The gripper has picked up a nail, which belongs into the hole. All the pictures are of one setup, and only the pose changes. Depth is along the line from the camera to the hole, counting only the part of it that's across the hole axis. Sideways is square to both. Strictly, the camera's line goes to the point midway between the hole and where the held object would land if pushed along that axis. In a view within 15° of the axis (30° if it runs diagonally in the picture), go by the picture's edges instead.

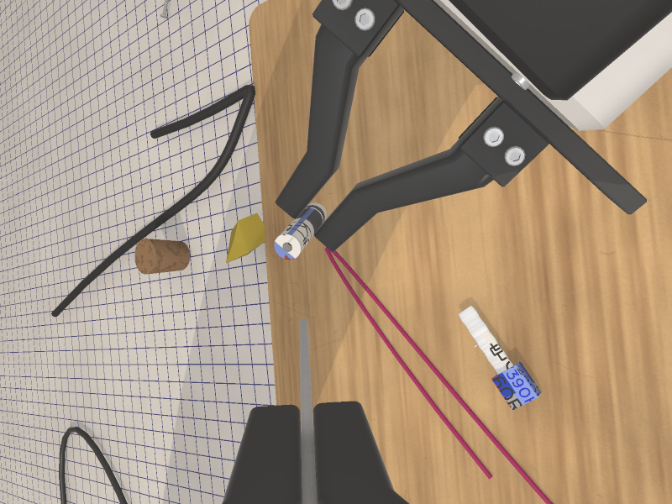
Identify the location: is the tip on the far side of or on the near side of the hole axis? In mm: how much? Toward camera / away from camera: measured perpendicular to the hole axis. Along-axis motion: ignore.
far side, 6 mm
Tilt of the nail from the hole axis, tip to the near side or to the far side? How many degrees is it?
far side, 17°
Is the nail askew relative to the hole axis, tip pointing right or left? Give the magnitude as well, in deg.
left, 11°
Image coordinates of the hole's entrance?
(287, 247)
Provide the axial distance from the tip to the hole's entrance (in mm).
17 mm

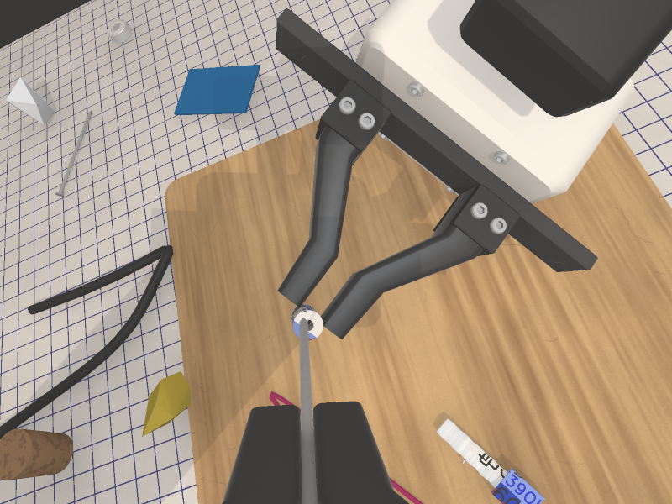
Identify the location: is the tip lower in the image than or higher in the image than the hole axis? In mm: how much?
higher, 2 mm
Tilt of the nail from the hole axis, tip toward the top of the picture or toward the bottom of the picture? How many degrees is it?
up, 19°
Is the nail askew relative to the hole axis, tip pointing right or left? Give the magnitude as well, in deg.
right, 1°
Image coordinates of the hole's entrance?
(308, 325)
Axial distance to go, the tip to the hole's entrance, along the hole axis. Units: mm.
Can't tell exactly from nearly end-on: roughly 0 to 8 mm. A look from the side would help.
